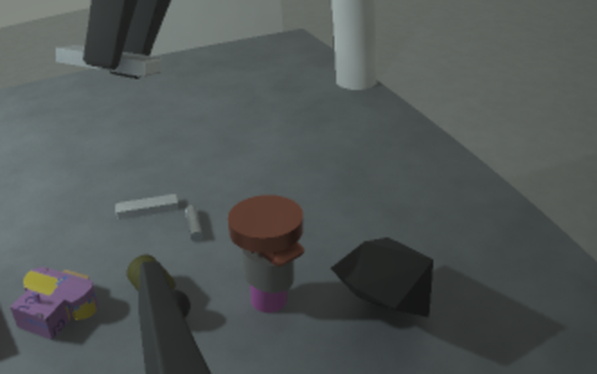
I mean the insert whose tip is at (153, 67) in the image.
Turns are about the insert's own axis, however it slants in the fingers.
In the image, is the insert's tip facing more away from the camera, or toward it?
Toward

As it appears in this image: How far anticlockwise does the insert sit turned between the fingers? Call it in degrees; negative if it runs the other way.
20

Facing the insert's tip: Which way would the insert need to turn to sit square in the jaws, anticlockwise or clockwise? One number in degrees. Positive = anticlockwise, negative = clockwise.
-20
